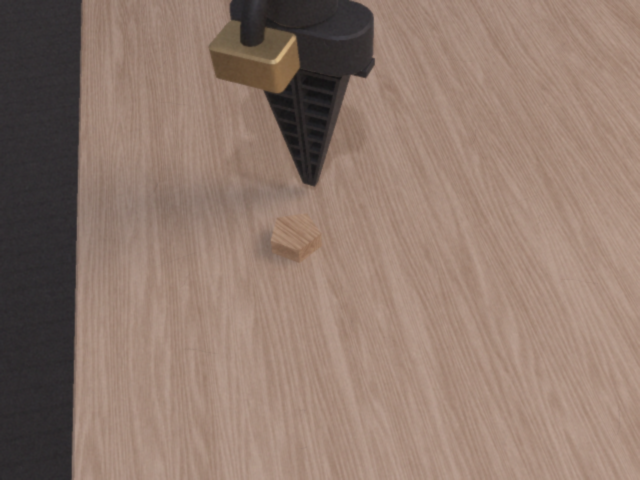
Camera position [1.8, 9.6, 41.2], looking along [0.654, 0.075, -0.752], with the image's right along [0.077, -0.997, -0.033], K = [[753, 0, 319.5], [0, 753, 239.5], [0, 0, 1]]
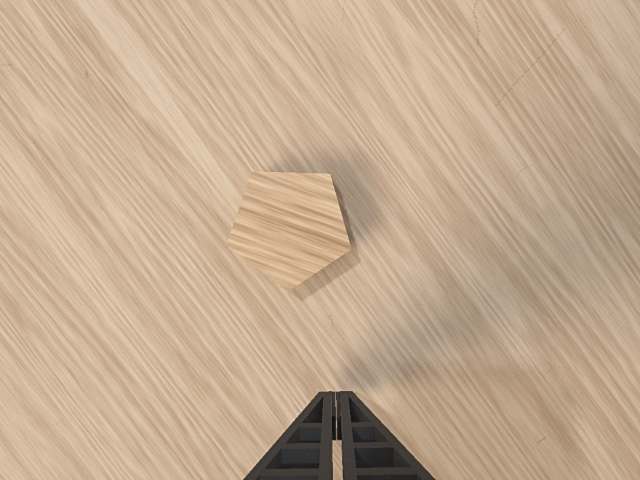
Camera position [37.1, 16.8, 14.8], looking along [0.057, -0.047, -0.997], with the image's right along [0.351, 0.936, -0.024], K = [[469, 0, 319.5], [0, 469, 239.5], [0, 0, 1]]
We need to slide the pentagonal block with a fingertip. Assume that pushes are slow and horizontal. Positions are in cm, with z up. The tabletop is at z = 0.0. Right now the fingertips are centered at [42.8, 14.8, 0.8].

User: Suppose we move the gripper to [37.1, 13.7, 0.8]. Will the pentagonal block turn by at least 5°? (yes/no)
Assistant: yes

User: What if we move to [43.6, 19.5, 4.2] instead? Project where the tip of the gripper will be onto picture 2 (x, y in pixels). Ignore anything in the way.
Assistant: [541, 428]

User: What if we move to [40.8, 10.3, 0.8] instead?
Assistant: [177, 391]
